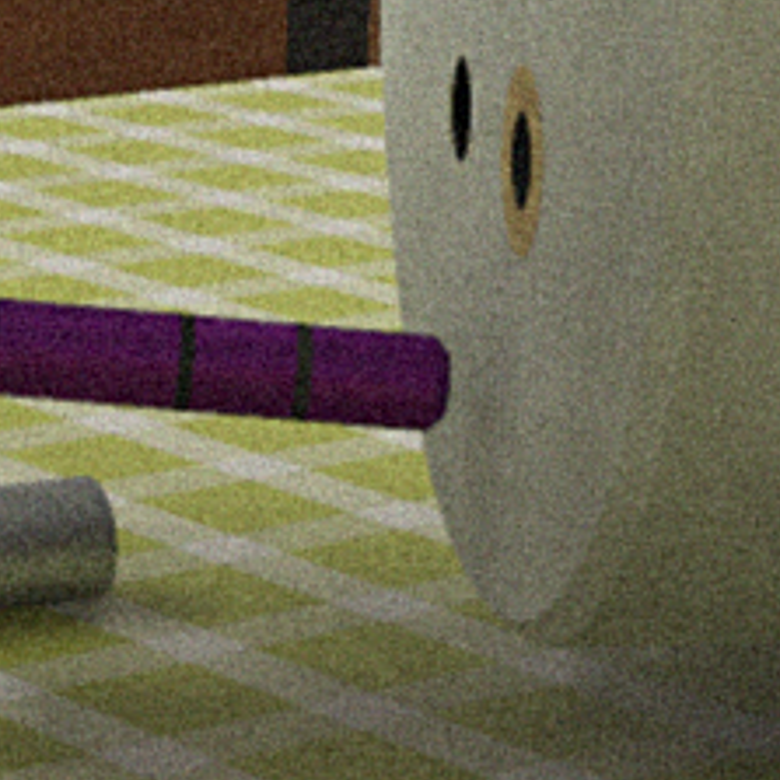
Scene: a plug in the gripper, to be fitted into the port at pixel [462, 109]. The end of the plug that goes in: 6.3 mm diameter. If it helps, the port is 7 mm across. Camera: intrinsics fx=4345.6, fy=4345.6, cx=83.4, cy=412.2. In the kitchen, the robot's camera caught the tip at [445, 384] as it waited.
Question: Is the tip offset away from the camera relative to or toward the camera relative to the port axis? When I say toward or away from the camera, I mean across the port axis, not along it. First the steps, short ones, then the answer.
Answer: Tip at [445, 384], port at [462, 109]
Gap along the axis ≈ 2.2 mm
Pushed straight in, it lands at [480, 384]
Its miss has a component of 18.7 px toward the camera
Scale that way ≈ 3.17 px/mm
Offset = 18.7 / 3.17 = 5.9 mm
=> Toward
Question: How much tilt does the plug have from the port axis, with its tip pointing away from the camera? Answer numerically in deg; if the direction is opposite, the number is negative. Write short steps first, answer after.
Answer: If it were straight, the plug would be seen about 79° from end-on
It's seen about 81° from end-on
Its tail end leans 81 - 79 = 2° away from the camera, so its tip points toward the camera
=> -2
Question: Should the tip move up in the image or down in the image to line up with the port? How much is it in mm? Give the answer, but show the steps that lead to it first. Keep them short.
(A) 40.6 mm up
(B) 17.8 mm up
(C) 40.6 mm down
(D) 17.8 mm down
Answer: Tip at [445, 384], port at [462, 109]
Gap along the axis ≈ 2.2 mm
Pushed straight in, it lands at [480, 384]
Its miss has a component of 275.3 px down in the image
Scale that way ≈ 15.47 px/mm
Offset = 275.3 / 15.47 = 17.8 mm
=> B
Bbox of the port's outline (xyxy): [451, 55, 473, 163]
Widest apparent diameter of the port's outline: 108 px
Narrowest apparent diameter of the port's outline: 22 px
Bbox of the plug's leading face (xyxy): [439, 350, 451, 419]
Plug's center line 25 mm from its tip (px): [57, 351]
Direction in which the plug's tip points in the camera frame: [0.99, 0.08, 0.07]
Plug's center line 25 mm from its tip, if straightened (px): [57, 386]
